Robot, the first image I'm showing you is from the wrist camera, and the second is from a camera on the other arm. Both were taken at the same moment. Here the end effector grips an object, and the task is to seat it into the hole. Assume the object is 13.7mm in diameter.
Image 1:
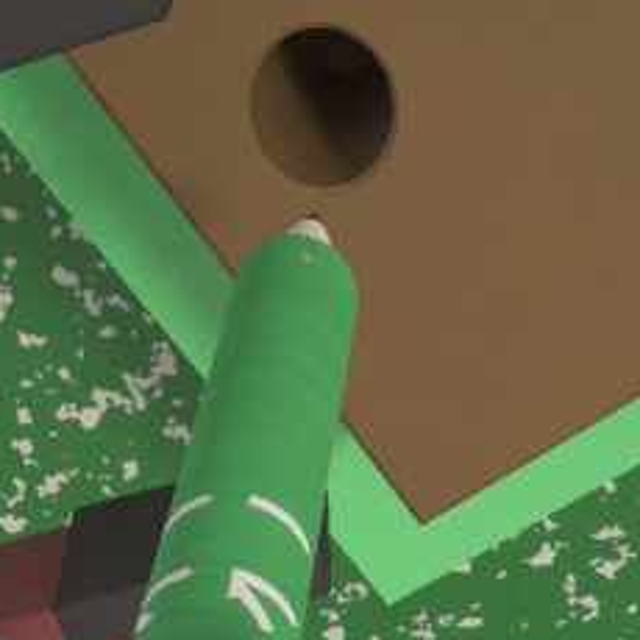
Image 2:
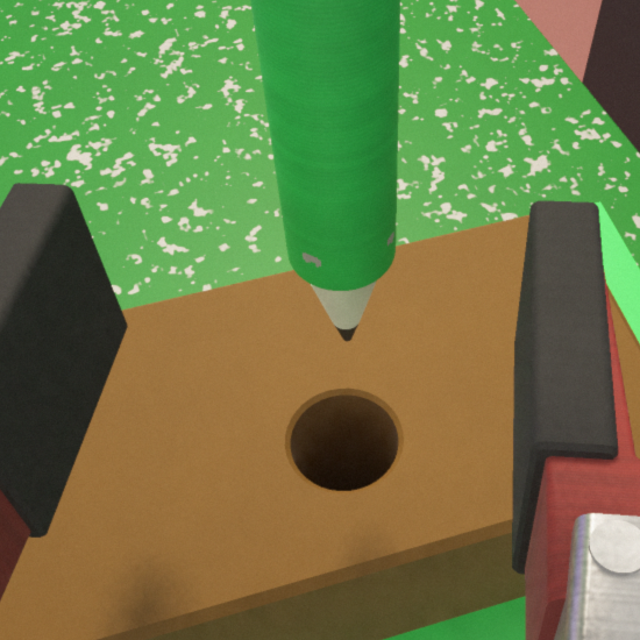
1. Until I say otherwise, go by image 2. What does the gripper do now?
It's lined up and straight, so slide it straight in.
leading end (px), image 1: (313,218)
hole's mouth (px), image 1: (320,113)
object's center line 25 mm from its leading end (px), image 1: (290,320)
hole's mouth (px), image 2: (344,439)
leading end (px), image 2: (347,337)
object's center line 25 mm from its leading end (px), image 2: (339,221)
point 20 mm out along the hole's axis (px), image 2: (339,379)
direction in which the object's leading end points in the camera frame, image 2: [0.00, 0.52, 0.85]
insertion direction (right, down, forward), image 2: [0.00, 0.52, 0.85]
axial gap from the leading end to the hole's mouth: 29.1 mm
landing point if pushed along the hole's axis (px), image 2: (353,431)
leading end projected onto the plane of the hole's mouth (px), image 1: (335,121)
